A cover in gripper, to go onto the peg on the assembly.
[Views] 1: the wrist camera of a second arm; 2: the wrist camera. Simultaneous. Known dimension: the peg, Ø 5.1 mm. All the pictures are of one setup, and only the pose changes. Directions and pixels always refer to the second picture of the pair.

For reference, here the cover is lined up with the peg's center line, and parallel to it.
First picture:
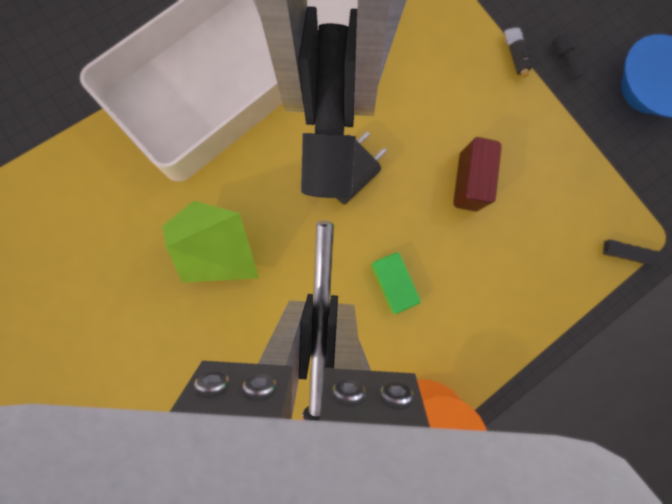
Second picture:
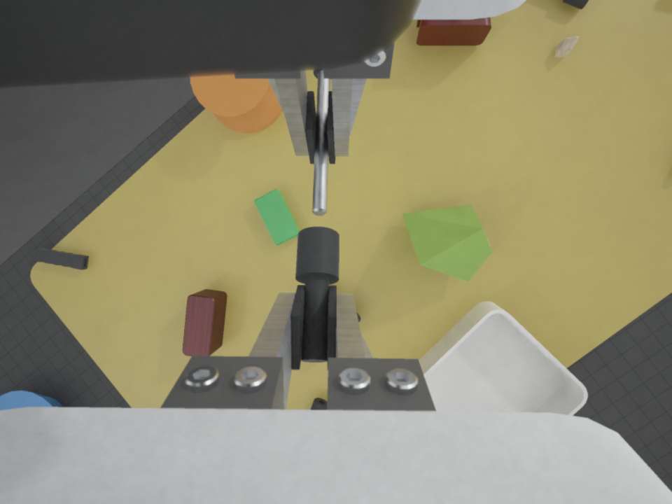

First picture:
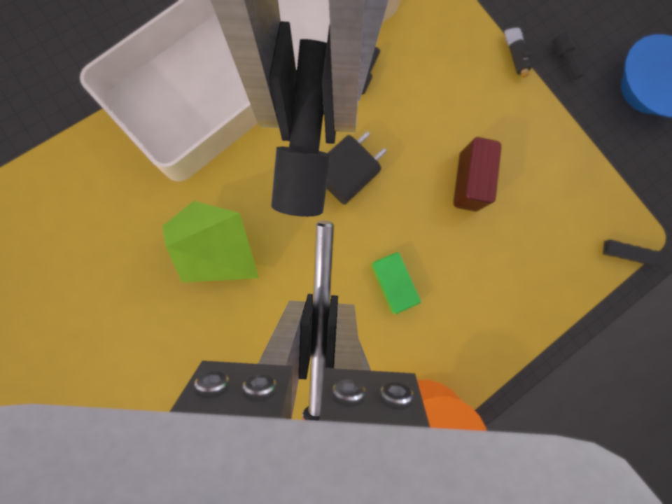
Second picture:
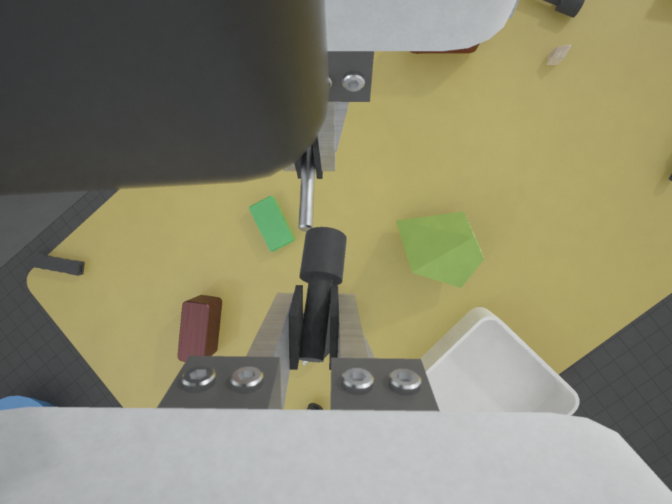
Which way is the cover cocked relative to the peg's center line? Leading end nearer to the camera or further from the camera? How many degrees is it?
1 degree further

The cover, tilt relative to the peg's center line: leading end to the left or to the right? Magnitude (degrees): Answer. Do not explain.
5 degrees right

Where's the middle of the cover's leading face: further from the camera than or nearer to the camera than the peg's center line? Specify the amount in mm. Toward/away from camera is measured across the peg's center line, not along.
3.7 mm nearer

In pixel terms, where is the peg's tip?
(305, 229)

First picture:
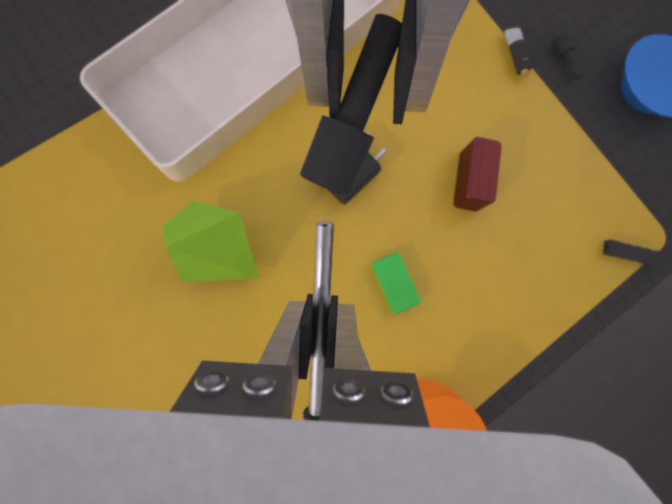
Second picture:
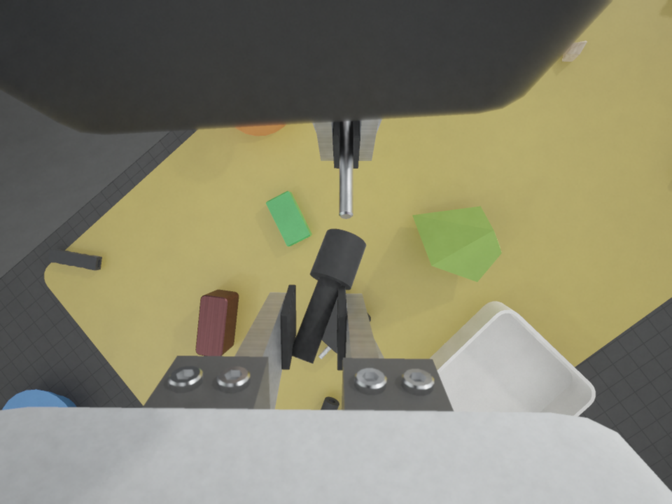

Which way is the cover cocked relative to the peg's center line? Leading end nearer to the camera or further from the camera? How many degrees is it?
4 degrees nearer

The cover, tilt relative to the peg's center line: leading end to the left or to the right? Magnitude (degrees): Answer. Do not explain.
19 degrees right

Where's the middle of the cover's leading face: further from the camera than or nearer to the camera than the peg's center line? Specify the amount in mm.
6.3 mm nearer

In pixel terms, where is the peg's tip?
(345, 216)
